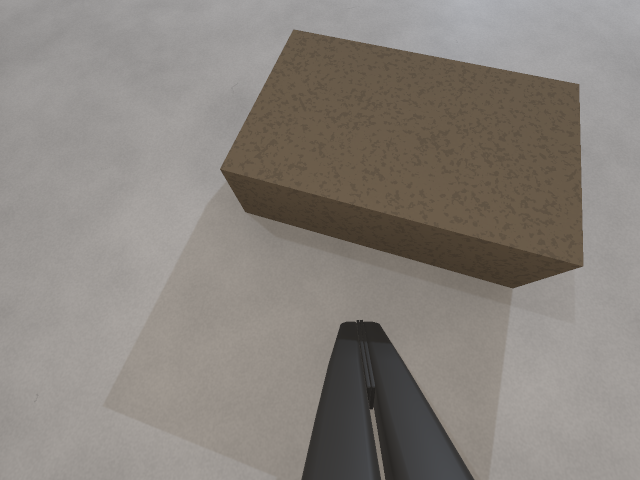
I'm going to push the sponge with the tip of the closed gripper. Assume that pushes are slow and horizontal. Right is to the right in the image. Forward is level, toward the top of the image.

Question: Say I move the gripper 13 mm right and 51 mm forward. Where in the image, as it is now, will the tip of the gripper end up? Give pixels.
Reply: [387, 180]

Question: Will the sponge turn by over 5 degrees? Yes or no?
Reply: No

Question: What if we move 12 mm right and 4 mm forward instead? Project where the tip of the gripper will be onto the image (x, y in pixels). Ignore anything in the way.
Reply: [399, 315]
